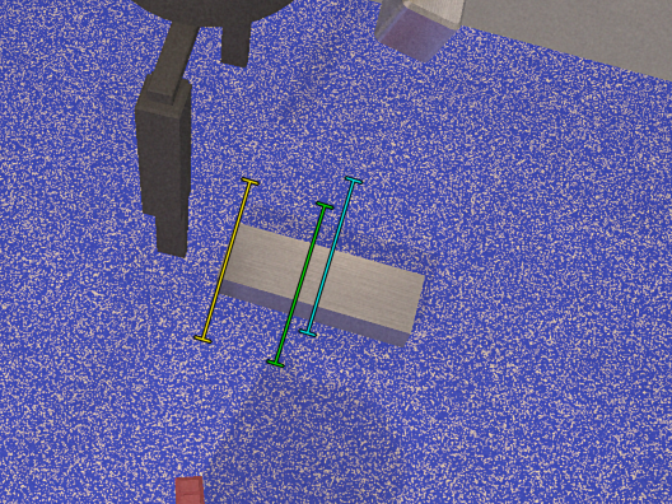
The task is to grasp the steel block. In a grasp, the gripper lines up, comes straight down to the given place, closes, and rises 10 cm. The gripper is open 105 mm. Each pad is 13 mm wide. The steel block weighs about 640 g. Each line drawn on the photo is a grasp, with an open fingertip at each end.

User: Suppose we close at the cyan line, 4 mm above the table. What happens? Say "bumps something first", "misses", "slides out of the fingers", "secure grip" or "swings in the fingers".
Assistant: secure grip
